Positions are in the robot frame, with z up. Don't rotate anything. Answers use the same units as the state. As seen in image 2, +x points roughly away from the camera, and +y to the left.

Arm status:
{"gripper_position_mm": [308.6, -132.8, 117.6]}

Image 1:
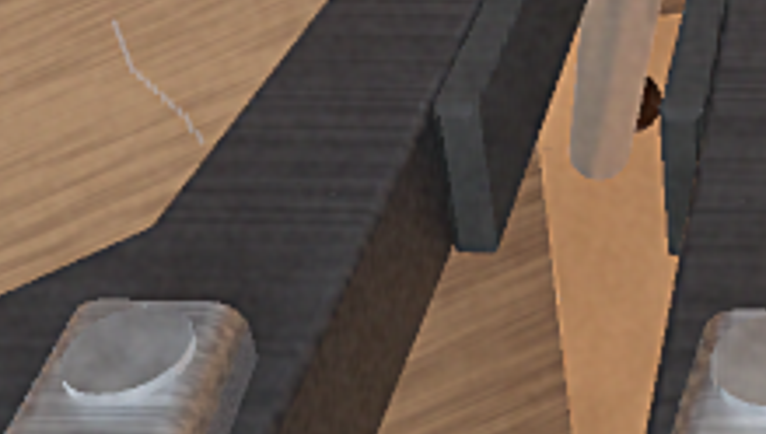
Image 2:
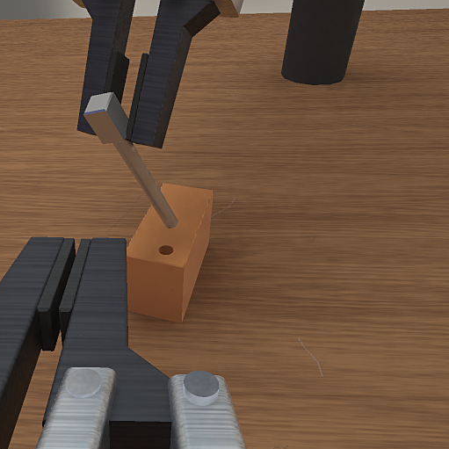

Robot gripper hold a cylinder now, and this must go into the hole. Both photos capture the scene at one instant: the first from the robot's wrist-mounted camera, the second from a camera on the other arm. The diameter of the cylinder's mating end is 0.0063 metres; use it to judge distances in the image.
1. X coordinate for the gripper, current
308.6

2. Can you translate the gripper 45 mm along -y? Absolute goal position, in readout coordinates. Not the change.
[308.6, -177.8, 117.6]

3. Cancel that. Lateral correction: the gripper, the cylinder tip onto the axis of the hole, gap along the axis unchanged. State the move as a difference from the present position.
[-3.5, 2.6, 0.0]
